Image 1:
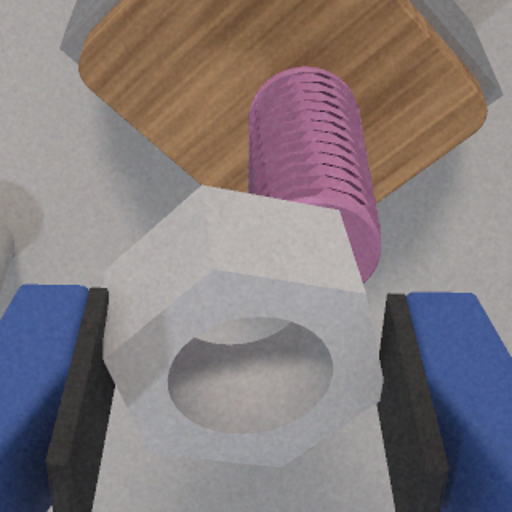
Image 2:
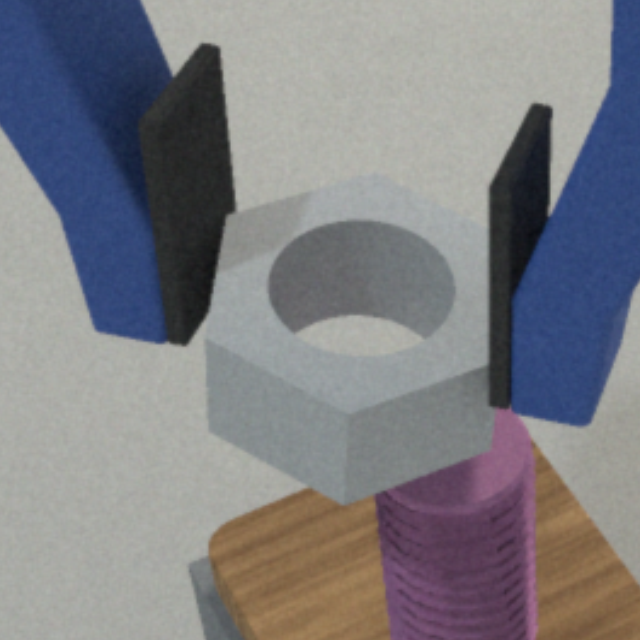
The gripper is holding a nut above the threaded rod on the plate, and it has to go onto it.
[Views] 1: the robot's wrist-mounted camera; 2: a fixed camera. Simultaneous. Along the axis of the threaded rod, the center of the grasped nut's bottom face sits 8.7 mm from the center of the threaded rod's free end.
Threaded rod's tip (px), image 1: (315, 254)

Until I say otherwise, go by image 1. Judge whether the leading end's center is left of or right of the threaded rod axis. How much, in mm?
Left, 11 mm

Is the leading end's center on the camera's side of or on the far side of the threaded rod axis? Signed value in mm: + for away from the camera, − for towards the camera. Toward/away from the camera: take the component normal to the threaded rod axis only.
-1

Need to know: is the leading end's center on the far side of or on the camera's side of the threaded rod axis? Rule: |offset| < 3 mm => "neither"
neither
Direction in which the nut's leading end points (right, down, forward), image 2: [-0.17, 0.67, 0.72]

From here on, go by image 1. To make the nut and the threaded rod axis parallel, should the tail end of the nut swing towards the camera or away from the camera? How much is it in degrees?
Towards, 1°
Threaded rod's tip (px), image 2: (452, 447)
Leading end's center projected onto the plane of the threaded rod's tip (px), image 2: (363, 427)
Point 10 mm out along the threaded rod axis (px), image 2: (448, 393)
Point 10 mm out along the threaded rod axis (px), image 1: (319, 299)
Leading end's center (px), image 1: (236, 290)

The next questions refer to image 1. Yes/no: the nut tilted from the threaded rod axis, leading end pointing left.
Yes
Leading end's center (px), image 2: (357, 380)
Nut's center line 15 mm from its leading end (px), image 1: (248, 367)
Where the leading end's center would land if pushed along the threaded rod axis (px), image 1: (237, 251)

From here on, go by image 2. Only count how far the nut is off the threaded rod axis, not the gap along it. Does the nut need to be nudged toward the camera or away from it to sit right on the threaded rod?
Toward it

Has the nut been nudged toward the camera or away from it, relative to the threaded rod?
Away from it
